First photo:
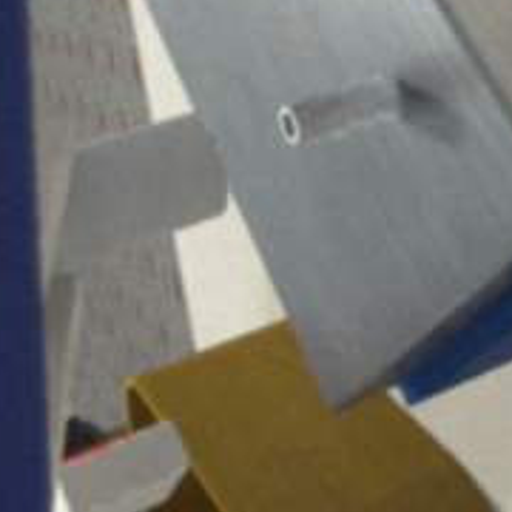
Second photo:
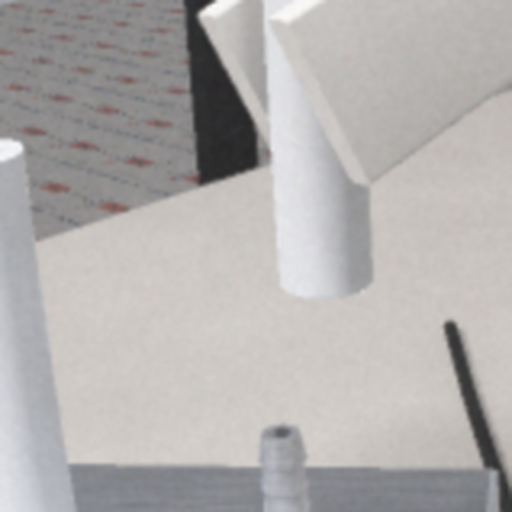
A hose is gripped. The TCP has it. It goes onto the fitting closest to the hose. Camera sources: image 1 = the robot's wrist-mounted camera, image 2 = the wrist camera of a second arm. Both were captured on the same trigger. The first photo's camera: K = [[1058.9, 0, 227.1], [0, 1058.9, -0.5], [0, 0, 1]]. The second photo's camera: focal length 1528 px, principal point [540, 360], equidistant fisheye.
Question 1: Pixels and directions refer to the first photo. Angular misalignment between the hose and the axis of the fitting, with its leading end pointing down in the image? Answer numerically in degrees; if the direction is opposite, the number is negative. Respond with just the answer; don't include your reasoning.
-1
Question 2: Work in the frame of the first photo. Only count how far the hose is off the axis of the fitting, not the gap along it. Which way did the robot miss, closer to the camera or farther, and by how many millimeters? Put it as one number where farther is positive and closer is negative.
-11 mm
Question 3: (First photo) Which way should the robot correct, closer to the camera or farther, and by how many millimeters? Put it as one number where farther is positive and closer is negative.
+11 mm
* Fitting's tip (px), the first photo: [288, 125]
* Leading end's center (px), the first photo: [206, 163]
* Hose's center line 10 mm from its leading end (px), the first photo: [115, 192]
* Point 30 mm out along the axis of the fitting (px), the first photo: [43, 199]
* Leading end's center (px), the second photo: [326, 282]
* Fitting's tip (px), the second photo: [280, 432]
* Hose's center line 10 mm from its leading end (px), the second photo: [322, 202]
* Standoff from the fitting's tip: 15 mm
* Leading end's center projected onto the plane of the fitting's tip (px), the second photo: [334, 397]
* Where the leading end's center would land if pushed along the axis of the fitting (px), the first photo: [331, 124]
